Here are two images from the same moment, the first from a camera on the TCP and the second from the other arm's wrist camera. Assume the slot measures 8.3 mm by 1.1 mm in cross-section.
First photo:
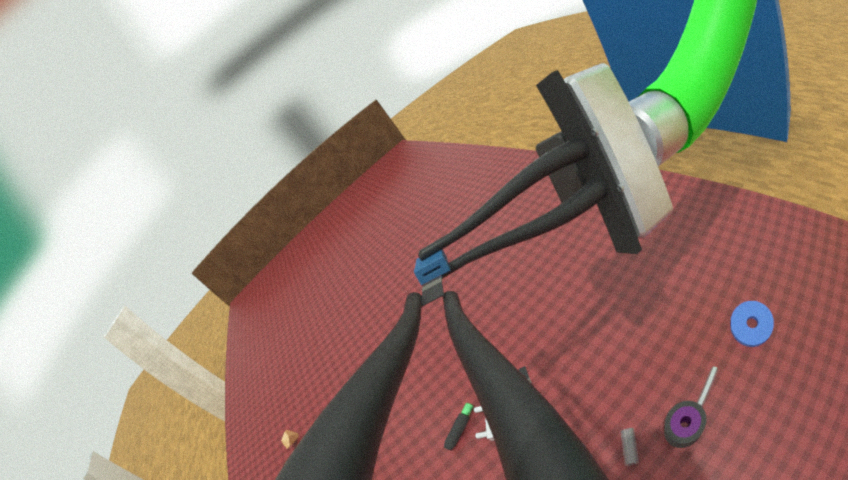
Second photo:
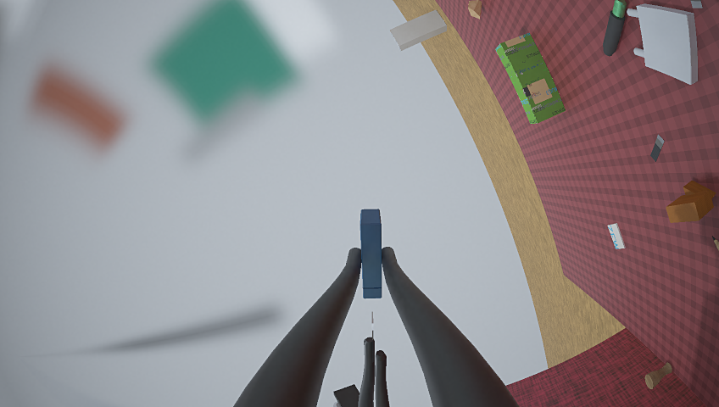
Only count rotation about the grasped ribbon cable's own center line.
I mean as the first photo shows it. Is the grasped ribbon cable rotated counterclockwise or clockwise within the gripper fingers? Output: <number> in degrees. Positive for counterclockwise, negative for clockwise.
27
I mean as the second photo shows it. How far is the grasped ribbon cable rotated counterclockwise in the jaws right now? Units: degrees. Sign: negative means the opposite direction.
-27
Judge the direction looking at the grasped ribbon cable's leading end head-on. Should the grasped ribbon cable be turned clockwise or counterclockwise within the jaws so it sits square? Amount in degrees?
Counterclockwise, 27°
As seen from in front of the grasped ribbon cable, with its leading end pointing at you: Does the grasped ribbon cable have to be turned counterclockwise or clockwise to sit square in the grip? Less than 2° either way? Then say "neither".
Counterclockwise
